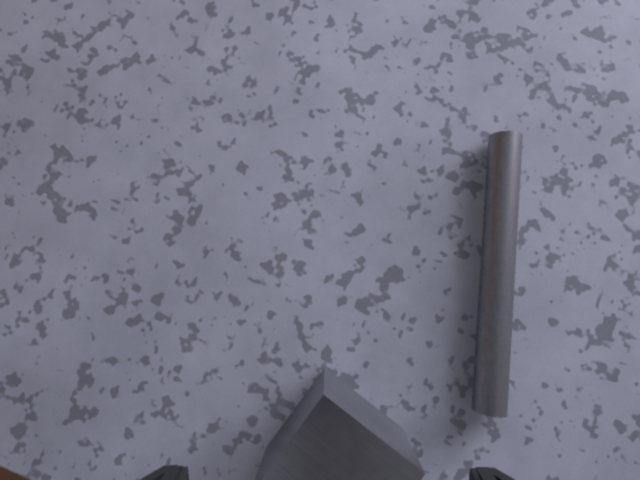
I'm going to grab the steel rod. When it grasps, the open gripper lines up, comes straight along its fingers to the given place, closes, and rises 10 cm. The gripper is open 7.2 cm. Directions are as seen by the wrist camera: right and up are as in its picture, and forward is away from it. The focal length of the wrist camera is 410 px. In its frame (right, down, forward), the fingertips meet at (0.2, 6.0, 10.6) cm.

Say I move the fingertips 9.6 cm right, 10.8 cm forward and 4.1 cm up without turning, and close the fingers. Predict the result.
It's held firmly, and lifts cleanly.
